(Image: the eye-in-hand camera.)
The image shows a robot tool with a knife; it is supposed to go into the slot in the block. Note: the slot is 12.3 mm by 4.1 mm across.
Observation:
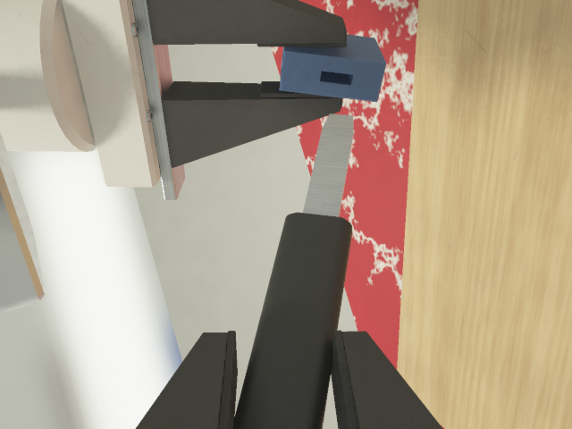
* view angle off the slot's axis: 20°
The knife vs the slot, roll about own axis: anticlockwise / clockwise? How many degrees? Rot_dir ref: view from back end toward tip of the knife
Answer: anticlockwise, 9°
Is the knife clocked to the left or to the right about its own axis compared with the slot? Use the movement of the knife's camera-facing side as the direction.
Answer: left
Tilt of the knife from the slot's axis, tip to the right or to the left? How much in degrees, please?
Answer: right, 14°
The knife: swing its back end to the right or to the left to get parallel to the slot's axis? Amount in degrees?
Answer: right, 14°
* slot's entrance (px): [336, 78]
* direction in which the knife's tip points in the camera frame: [0.20, -0.78, 0.59]
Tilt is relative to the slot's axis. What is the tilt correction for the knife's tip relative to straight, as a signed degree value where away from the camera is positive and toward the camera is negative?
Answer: +15°
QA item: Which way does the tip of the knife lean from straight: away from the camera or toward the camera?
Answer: The tip leans 15° toward the camera.
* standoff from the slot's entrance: 26.3 mm
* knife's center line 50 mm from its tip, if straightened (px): [354, 192]
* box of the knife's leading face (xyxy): [329, 113, 352, 118]
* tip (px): [341, 116]
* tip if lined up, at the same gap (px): [341, 104]
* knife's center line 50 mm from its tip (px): [317, 230]
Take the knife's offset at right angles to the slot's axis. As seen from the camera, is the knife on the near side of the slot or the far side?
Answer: far
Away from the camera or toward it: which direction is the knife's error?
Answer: Away from the camera.
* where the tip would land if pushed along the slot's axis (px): [336, 88]
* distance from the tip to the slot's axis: 4.1 mm
